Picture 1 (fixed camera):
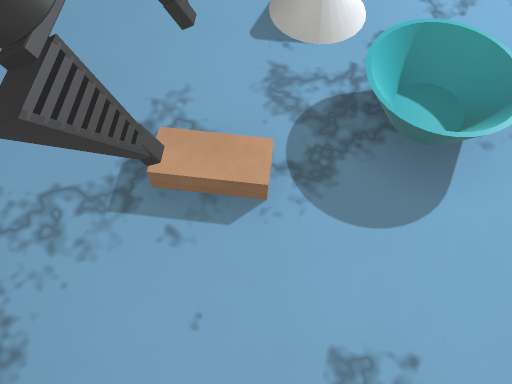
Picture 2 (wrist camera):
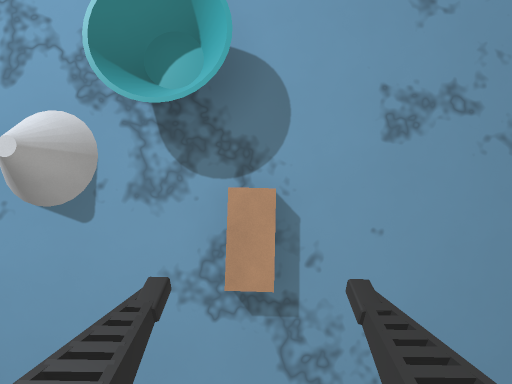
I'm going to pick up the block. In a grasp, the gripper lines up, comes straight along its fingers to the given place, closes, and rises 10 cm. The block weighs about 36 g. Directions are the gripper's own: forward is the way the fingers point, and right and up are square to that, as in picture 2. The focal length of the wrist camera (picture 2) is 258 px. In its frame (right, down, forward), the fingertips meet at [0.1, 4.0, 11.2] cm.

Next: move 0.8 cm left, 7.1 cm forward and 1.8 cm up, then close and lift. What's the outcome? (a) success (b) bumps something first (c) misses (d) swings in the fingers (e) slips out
c
